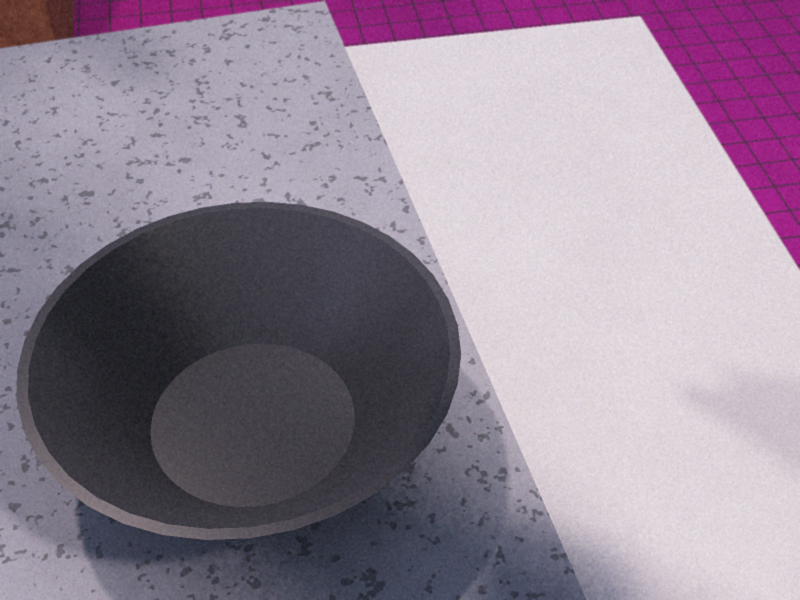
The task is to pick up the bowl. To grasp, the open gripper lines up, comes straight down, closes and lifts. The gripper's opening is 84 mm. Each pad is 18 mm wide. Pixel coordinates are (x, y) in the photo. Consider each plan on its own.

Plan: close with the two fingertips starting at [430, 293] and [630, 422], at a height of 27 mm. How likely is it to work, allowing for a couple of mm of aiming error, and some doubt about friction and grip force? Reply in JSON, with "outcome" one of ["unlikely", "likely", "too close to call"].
{"outcome": "unlikely"}

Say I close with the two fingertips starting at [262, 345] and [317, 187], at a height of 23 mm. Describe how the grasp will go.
It swings in the fingers, since they grip too far from its center of mass.
